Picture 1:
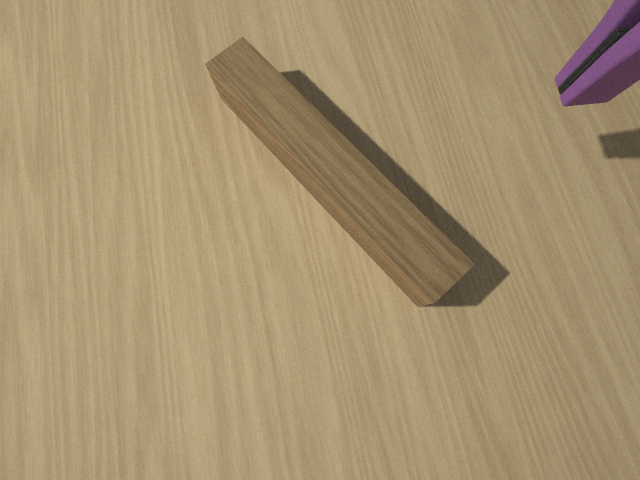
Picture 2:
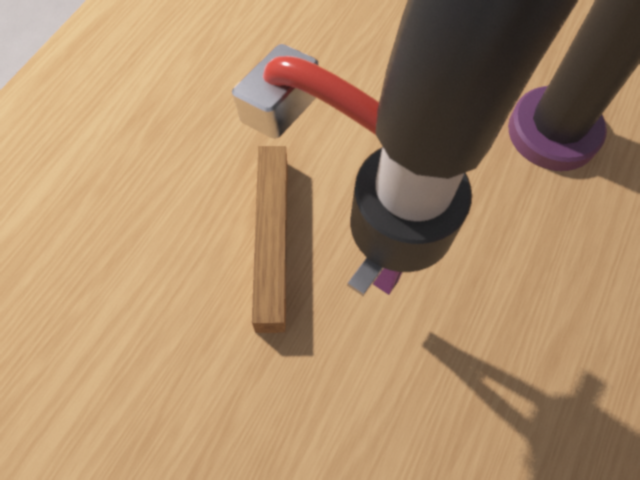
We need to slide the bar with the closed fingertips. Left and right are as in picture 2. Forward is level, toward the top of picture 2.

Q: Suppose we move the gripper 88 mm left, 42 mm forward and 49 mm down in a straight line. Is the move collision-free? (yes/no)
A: no
